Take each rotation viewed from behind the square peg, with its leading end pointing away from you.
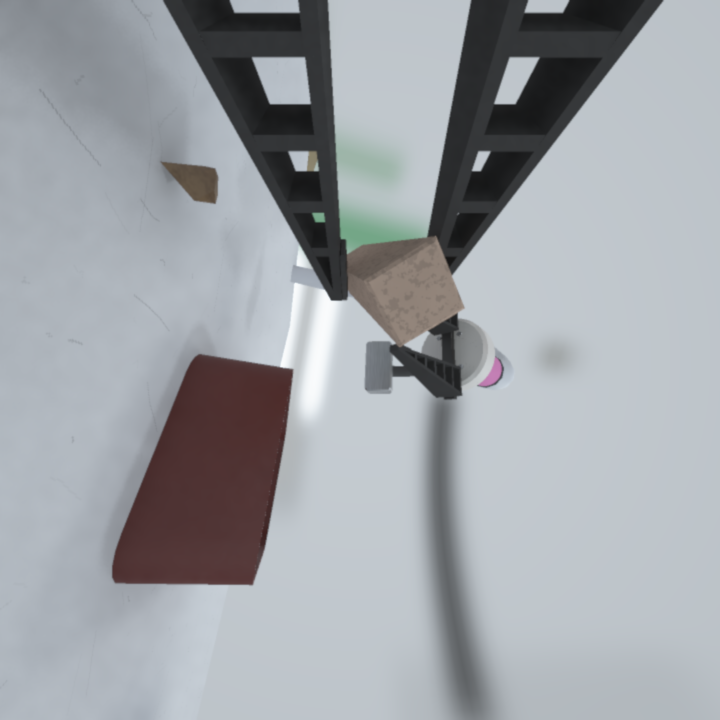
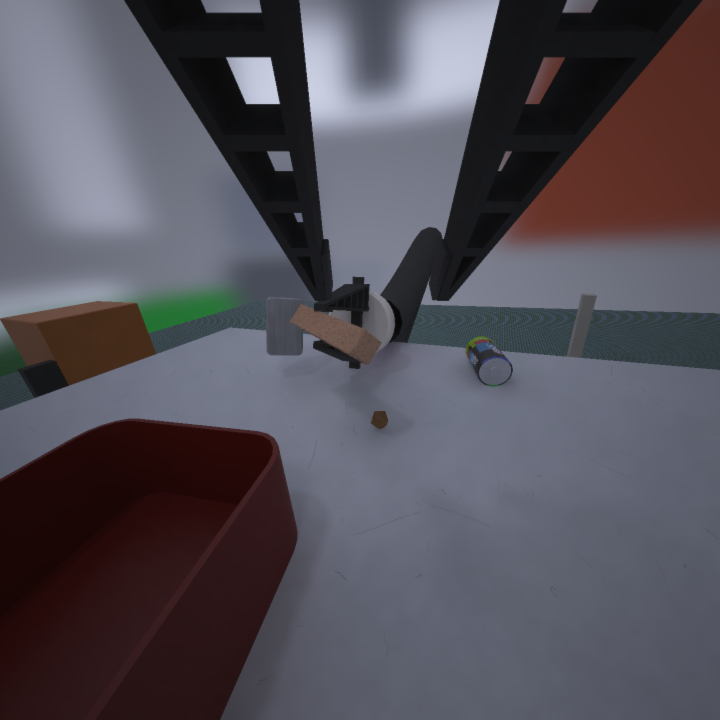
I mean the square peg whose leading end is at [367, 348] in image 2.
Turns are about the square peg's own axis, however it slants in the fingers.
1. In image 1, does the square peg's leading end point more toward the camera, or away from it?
Away
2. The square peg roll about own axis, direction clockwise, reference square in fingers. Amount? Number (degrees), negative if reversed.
-30
